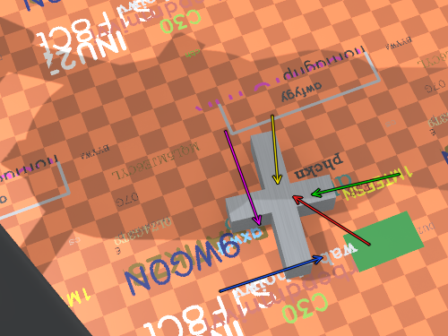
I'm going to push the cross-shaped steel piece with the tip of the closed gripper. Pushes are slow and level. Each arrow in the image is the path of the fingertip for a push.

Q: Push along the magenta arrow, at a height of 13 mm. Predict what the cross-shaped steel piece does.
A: It slides, and turns counterclockwise by about 30° (seen from above).
